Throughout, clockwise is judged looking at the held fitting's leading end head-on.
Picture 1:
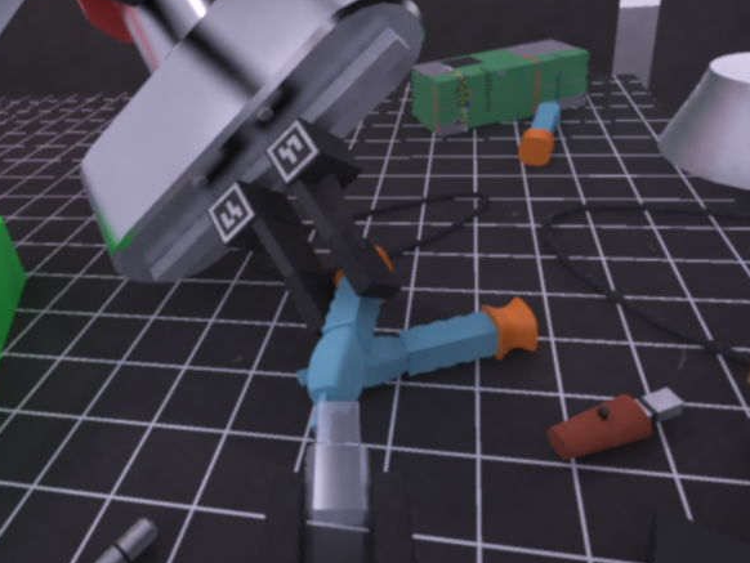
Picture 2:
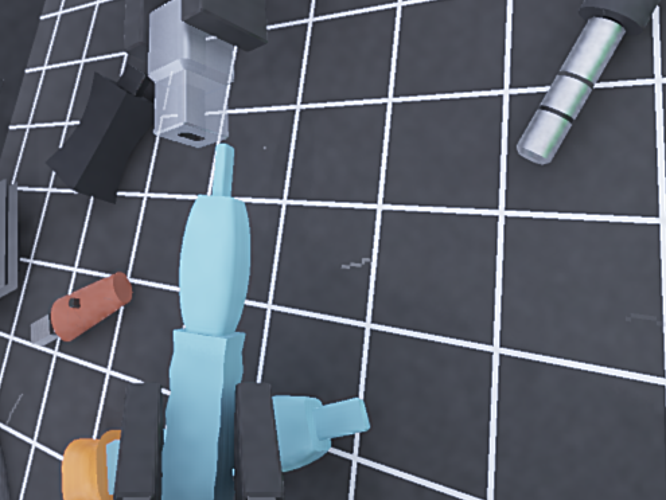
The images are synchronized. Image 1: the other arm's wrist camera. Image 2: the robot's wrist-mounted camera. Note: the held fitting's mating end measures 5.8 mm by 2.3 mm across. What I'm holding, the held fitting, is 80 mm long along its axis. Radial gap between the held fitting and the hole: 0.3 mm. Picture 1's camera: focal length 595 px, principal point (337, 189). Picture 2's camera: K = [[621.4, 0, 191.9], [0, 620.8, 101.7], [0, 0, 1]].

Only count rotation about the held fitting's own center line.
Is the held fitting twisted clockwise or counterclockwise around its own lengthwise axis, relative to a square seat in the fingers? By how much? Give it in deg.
21.8 deg clockwise

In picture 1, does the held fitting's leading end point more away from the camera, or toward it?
toward

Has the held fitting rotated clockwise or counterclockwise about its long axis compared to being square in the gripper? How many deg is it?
21.8 deg clockwise
